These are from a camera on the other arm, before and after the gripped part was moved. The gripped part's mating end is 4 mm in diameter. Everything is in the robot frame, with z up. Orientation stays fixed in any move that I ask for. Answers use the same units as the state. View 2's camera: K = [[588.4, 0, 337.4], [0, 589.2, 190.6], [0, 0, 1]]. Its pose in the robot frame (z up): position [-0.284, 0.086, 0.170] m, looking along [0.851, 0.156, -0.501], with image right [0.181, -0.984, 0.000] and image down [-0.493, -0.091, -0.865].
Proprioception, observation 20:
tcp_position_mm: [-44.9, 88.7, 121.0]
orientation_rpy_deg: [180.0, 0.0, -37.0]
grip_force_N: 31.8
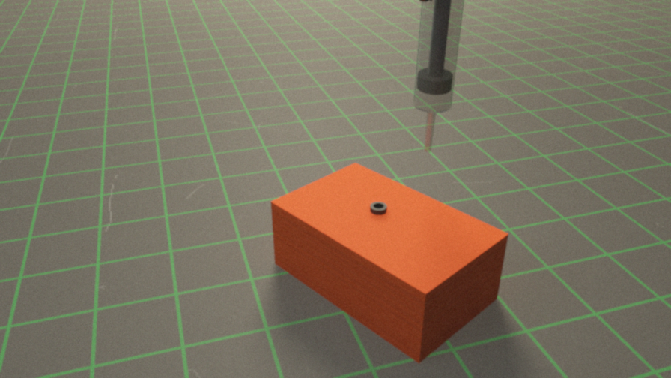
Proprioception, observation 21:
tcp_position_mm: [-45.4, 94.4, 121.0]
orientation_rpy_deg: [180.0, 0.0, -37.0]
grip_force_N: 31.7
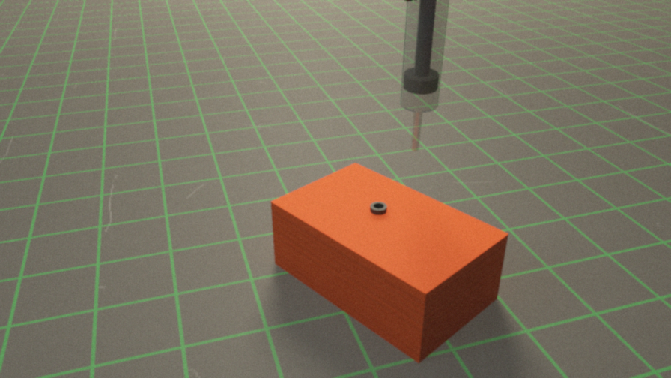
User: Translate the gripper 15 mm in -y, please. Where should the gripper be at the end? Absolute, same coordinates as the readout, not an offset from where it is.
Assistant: [-45.4, 79.4, 121.0]
